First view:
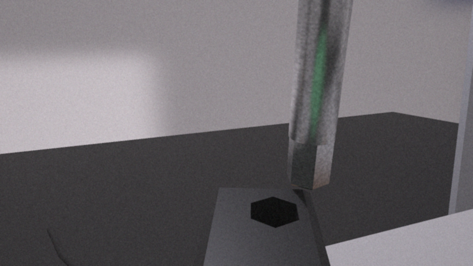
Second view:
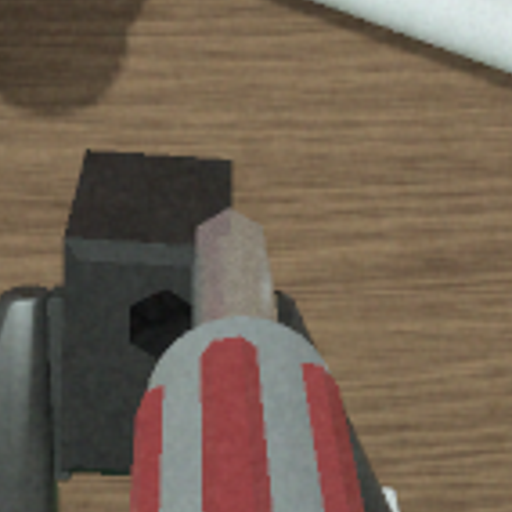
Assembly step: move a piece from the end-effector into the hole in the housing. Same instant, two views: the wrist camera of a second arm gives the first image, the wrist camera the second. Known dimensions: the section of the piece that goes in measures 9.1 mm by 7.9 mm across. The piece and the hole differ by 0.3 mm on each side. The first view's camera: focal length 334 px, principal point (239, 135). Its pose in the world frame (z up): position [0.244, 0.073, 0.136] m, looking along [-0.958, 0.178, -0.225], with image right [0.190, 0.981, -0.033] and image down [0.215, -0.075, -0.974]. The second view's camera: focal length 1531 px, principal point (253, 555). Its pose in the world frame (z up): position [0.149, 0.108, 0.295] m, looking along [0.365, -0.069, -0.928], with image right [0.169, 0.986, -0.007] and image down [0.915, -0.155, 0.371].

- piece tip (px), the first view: (307, 180)
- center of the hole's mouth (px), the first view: (274, 211)
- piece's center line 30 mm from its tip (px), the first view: (322, 30)
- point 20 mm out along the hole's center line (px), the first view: (278, 104)
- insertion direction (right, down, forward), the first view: [0.00, 0.93, 0.37]
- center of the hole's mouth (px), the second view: (164, 326)
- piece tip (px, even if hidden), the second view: (229, 243)
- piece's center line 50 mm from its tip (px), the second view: (242, 427)
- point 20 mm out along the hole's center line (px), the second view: (158, 394)
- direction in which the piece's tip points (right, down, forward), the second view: [-0.04, -0.51, 0.86]
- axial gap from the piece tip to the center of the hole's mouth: 0.02 cm
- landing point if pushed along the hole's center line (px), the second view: (229, 243)
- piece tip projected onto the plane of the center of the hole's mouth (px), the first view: (306, 181)
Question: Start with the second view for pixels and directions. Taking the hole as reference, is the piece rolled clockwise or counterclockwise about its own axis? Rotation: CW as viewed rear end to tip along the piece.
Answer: counterclockwise
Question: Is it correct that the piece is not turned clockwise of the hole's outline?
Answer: Yes
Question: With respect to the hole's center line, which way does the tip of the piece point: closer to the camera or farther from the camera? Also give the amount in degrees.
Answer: 0°
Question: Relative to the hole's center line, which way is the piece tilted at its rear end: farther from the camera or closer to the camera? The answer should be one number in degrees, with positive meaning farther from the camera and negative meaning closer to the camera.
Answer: 0
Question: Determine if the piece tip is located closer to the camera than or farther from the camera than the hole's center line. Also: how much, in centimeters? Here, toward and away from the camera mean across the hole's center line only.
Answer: closer, 1.09 cm
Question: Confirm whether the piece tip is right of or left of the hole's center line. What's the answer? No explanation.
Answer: right
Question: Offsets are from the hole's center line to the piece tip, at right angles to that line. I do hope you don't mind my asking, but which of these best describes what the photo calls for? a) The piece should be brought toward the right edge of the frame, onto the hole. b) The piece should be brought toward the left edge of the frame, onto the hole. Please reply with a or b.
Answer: b
